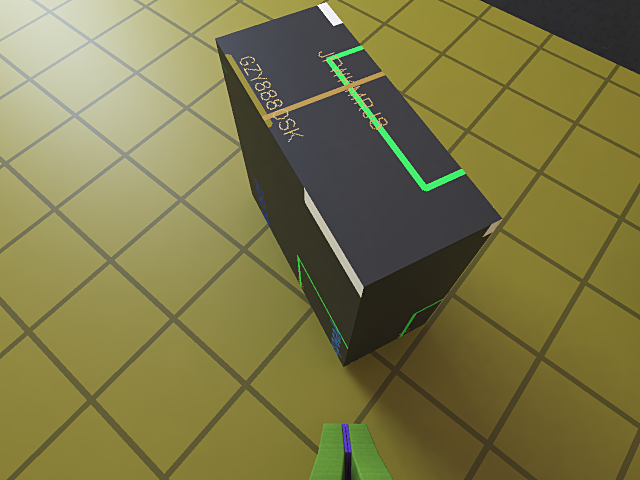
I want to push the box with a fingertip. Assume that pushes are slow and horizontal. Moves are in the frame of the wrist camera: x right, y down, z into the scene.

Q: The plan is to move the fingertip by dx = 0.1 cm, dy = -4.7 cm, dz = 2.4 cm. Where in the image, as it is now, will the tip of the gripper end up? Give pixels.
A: (342, 306)

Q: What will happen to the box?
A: It slides along with almost no turn.

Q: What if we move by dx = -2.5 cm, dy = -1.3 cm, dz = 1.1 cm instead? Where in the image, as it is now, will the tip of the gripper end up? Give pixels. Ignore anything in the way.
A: (280, 397)
